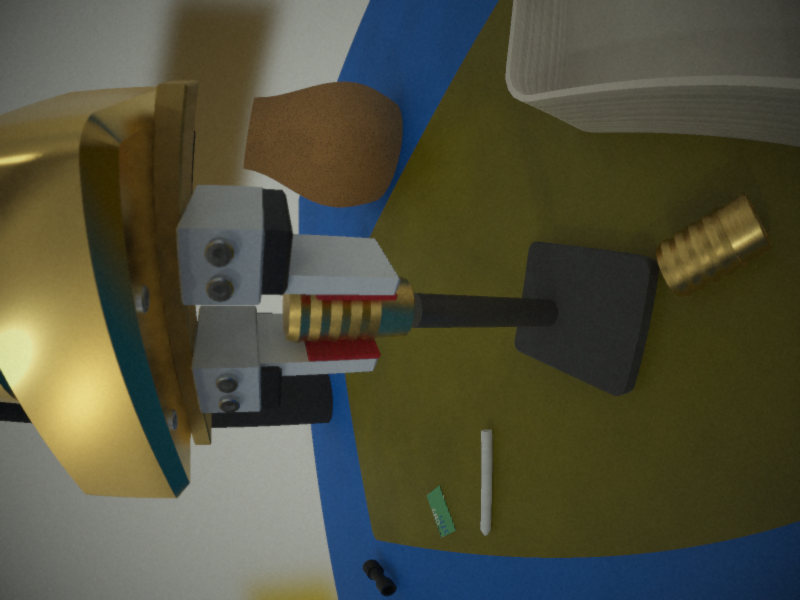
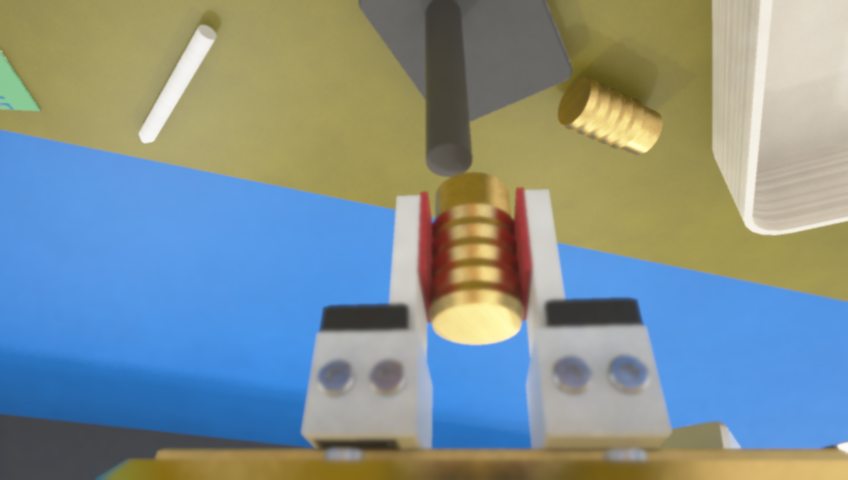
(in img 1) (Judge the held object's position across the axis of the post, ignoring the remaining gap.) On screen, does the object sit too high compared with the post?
Yes

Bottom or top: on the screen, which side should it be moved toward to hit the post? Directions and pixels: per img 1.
bottom

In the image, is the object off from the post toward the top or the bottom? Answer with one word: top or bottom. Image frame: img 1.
top

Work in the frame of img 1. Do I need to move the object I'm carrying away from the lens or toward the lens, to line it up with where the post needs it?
I need to move it away from the lens.

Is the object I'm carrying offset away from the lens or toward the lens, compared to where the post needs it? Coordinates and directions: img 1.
It's offset toward the lens.

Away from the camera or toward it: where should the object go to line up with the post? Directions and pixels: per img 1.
Away from it
